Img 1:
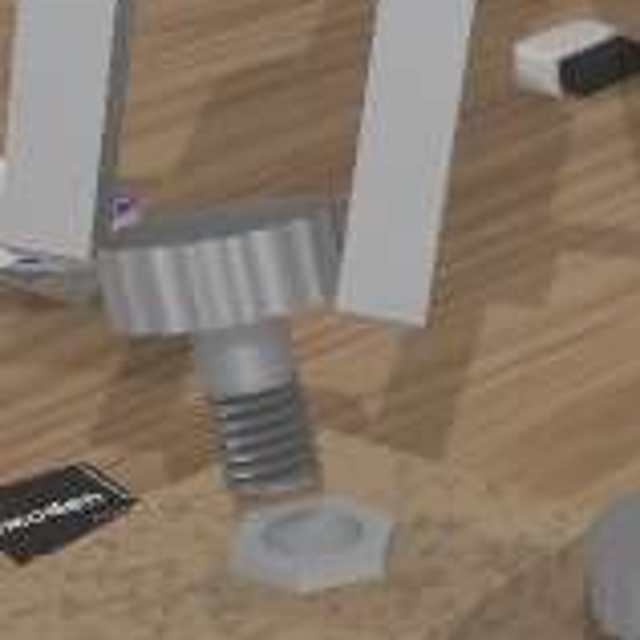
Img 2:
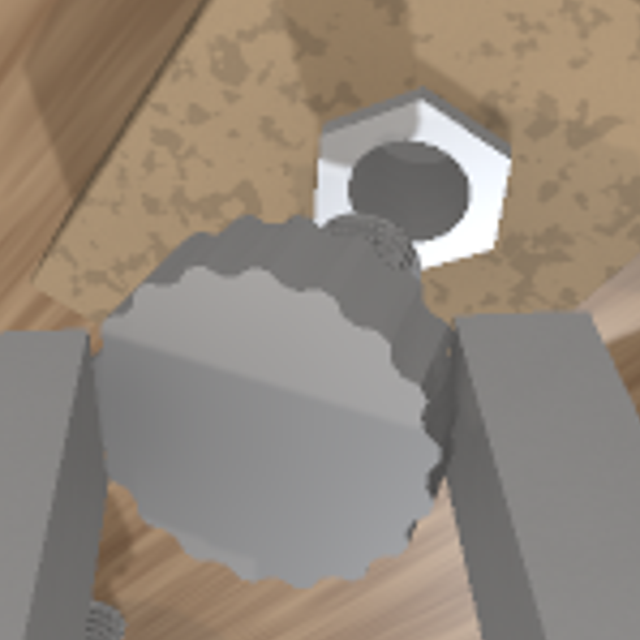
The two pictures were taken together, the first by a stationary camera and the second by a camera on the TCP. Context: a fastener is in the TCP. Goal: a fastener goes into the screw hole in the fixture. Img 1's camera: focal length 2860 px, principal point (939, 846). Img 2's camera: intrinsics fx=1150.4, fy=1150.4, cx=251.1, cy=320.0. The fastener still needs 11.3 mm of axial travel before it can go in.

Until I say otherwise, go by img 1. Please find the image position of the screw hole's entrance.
(313, 533)

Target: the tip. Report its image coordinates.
(275, 483)

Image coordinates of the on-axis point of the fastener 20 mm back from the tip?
(246, 362)

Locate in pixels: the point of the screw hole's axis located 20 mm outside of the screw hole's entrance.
(301, 423)

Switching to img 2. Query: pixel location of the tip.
(364, 265)

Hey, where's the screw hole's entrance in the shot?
(408, 193)

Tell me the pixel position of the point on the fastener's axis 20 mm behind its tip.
(319, 335)

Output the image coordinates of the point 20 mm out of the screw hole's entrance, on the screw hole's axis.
(392, 284)

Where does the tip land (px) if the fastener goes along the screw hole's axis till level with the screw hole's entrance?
(374, 215)

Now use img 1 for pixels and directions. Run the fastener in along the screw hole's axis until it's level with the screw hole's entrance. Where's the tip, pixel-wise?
(282, 545)

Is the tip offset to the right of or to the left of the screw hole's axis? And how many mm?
5.2 mm left

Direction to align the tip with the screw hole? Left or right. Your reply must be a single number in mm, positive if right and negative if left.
5.2

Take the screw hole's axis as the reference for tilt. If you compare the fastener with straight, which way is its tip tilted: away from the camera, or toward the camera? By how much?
Toward the camera, 13 degrees

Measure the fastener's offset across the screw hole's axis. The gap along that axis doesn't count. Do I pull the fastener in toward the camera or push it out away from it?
Push it out away from the camera, 3.3 mm.

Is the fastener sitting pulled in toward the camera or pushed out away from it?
Pulled in toward the camera, 3.3 mm.

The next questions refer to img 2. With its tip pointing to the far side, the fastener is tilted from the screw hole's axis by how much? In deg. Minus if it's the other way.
11

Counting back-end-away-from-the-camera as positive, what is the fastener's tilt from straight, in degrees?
-11 degrees
